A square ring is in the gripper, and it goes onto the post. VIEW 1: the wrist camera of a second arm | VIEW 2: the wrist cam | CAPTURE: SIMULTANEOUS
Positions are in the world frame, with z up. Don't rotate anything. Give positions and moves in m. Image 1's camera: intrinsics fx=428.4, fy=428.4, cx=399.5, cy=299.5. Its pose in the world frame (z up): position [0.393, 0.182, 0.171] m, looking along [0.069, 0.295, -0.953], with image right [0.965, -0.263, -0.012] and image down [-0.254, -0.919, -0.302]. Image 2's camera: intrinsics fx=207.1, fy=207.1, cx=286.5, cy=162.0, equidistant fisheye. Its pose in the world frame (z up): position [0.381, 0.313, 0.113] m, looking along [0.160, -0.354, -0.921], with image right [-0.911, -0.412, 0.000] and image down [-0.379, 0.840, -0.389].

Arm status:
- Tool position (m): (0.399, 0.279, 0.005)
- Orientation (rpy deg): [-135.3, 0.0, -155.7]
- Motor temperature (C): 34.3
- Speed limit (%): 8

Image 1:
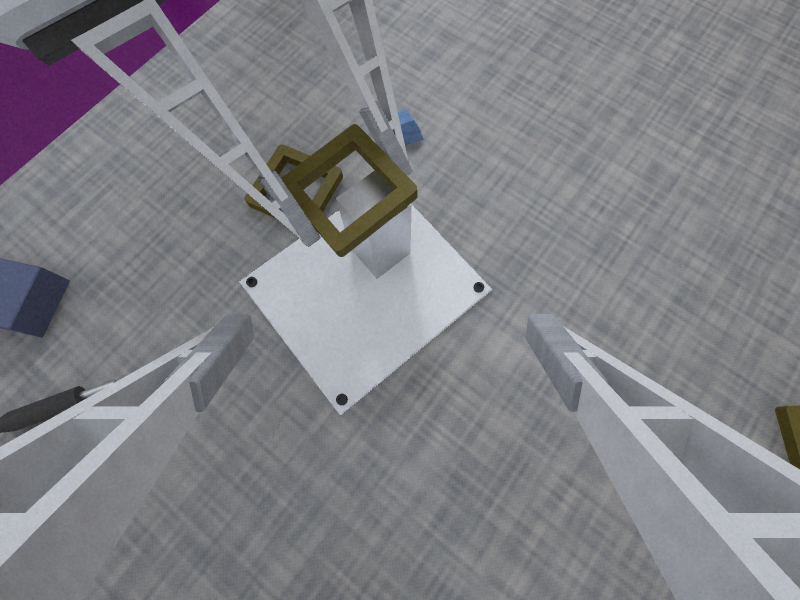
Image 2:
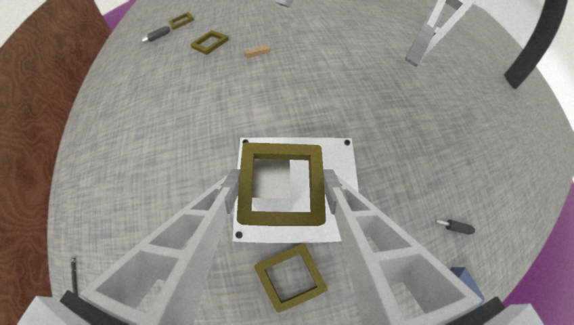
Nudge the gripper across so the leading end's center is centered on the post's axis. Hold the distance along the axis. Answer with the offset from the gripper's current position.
(0.010, -0.003, 0.000)

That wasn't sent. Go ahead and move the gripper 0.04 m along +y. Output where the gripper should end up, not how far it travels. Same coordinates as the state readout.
(0.399, 0.319, 0.005)
